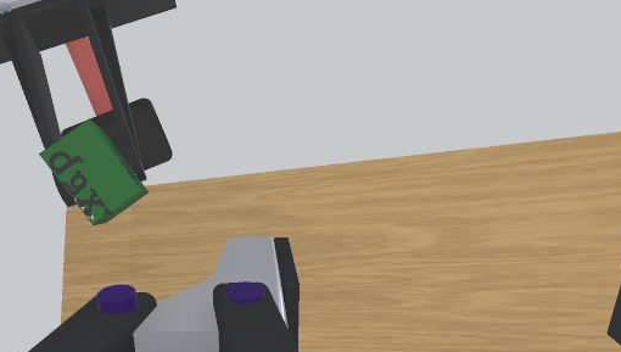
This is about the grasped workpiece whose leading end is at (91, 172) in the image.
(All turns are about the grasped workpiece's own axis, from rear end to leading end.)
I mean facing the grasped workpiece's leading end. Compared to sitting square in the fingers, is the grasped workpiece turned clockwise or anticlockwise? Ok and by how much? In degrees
Anticlockwise, 16 degrees
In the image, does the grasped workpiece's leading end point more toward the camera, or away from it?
Toward
